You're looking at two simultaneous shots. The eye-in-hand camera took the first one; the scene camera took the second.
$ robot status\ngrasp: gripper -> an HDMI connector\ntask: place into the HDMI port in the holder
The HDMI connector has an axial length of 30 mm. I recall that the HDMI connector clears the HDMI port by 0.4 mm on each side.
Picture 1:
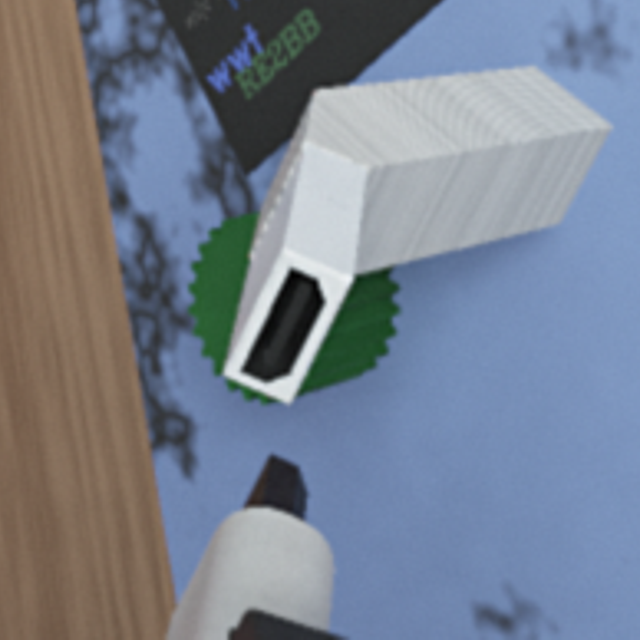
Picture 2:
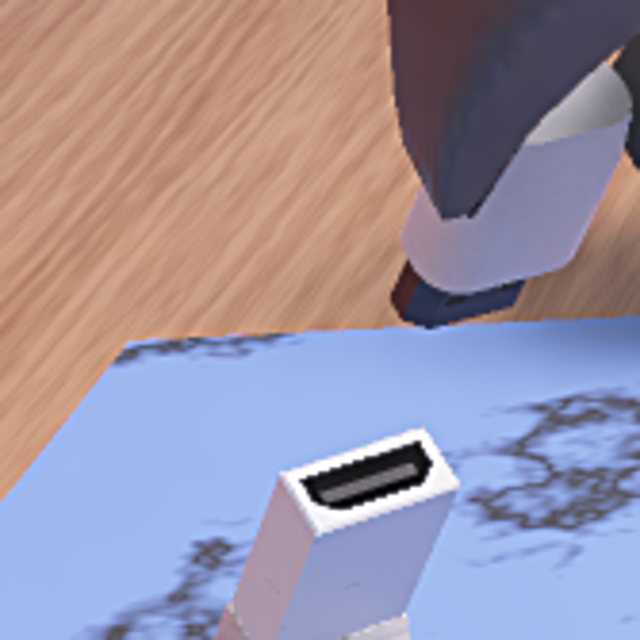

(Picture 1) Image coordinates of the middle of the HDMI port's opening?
(286, 329)
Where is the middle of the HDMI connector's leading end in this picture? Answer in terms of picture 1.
(262, 523)
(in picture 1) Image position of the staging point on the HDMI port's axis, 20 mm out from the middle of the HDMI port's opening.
(263, 449)
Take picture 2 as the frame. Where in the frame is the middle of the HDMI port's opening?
(371, 478)
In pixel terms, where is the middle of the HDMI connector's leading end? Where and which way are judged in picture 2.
(459, 302)
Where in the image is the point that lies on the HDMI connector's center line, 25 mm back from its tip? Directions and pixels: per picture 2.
(537, 136)
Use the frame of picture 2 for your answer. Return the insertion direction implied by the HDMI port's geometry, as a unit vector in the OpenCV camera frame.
[-0.21, 0.54, 0.82]
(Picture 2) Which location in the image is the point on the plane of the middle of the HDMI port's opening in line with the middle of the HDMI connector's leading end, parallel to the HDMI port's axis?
(385, 482)
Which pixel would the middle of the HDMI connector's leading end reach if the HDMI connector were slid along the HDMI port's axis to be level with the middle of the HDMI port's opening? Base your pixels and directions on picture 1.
(298, 324)
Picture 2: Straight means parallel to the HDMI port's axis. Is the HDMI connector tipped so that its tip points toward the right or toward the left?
Its tip points toward the left.
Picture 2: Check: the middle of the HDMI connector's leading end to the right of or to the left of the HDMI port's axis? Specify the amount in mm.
right, 1 mm
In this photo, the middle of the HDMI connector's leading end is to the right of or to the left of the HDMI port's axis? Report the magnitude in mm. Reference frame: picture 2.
right, 1 mm
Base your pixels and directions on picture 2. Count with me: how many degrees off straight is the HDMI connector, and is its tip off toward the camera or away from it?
1.8 degrees, toward the camera.
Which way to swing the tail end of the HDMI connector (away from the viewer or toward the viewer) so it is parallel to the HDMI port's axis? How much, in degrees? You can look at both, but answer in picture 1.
away, 2.5°
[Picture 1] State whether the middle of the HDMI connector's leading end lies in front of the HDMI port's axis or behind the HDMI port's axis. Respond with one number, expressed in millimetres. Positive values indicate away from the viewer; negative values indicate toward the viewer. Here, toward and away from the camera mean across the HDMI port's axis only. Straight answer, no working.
-1
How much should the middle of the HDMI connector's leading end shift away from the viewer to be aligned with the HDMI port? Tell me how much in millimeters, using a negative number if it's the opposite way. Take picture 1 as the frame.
+1
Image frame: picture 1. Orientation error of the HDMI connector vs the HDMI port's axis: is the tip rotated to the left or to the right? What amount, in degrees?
left, 0.6°
